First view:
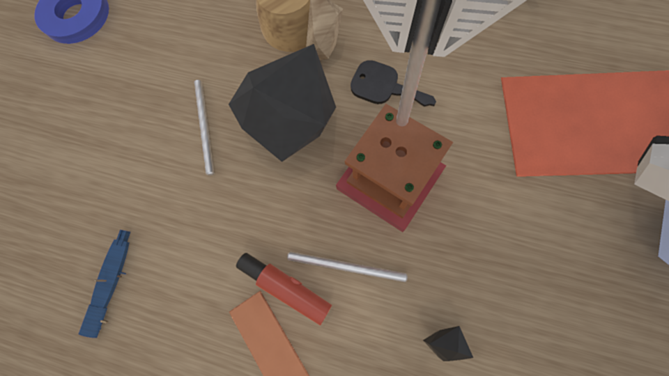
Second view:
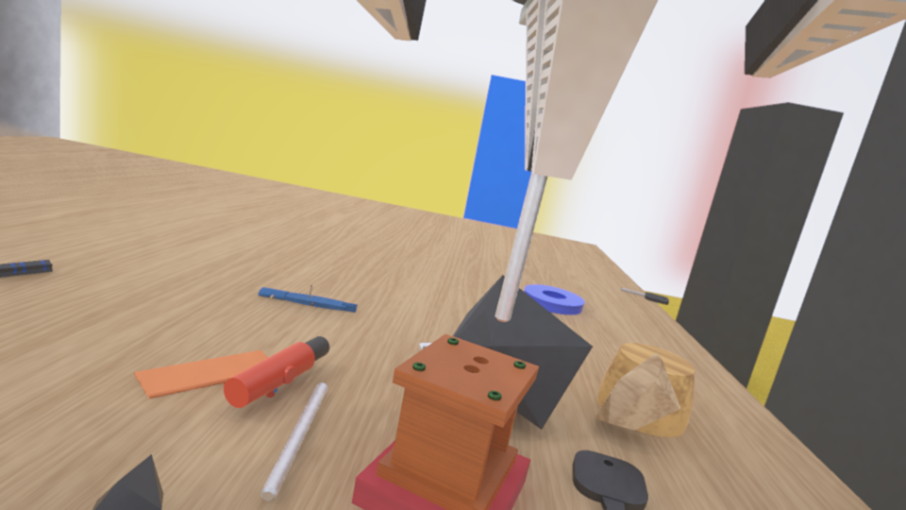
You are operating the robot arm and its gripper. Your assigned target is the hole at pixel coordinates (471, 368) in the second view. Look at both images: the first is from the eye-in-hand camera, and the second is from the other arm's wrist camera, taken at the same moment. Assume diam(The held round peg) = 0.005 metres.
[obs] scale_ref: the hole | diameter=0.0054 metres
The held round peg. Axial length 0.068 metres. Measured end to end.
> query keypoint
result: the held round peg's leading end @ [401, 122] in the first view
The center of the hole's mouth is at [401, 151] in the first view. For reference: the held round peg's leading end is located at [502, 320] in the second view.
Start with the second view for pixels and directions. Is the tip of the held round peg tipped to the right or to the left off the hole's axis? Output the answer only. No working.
Left
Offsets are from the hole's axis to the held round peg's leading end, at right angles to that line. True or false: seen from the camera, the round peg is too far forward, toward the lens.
False
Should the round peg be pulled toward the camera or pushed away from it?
pulled
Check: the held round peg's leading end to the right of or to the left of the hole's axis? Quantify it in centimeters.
Right, 0.61 cm
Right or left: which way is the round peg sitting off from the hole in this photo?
right
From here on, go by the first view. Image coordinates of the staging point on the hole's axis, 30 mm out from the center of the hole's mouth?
[411, 123]
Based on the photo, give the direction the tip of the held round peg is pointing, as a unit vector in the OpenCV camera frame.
[0.07, 0.30, 0.95]
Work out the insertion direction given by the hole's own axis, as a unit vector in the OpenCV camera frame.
[0.06, 0.26, 0.96]
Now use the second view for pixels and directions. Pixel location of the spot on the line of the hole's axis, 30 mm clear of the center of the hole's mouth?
[490, 280]
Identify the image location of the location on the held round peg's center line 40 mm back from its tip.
[533, 197]
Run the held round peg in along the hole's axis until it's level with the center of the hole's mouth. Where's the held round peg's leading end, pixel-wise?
[491, 368]
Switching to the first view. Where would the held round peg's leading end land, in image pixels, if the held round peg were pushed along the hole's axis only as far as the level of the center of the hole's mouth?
[397, 138]
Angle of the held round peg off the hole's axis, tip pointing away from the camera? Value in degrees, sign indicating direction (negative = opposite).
-2
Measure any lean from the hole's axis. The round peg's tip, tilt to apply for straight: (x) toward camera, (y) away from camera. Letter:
y
